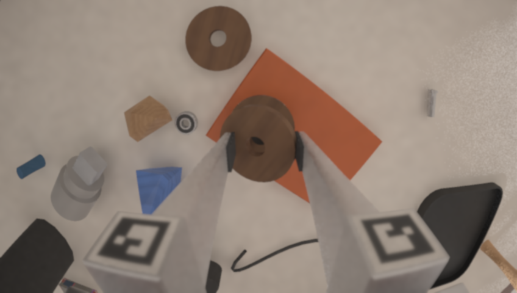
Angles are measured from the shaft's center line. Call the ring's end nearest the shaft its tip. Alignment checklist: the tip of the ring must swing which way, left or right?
left
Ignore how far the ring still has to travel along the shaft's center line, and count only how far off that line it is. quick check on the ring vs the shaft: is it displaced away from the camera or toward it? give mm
away from the camera, 1 mm
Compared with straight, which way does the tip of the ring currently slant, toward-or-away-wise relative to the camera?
Toward the camera
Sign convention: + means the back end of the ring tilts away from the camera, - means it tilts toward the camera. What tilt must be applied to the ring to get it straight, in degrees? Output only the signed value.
-5
